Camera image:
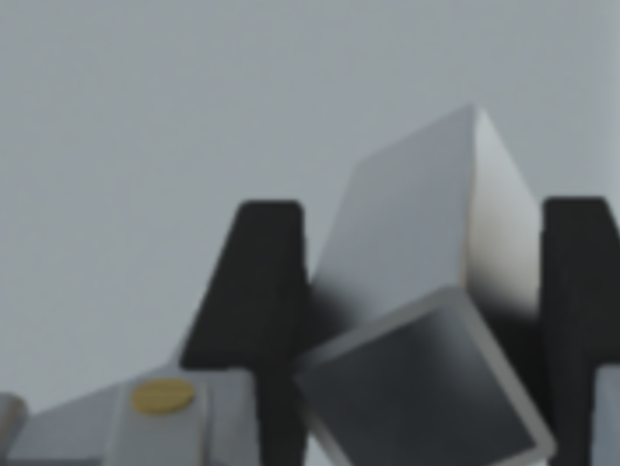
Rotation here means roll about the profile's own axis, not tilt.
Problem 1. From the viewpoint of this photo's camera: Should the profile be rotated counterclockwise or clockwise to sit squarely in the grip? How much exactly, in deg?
28.8° clockwise
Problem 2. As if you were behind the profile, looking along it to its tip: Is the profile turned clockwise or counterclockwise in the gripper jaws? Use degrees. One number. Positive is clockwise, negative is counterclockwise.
-28.8
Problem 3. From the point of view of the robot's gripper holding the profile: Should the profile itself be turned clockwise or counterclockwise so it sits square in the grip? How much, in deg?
28.8° clockwise
